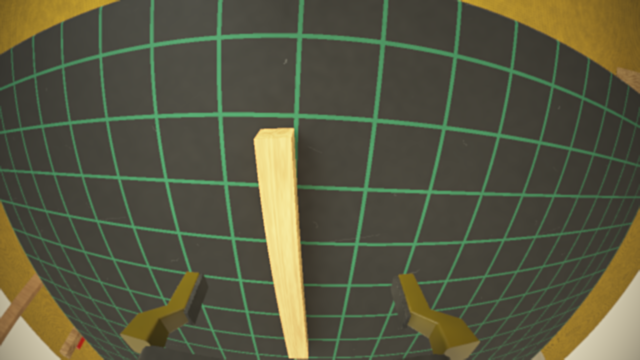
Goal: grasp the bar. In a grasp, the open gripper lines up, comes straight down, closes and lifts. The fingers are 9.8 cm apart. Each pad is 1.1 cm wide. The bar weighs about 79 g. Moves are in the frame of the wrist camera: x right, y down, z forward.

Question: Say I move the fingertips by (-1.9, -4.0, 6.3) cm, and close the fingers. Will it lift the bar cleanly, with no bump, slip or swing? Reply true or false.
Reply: true
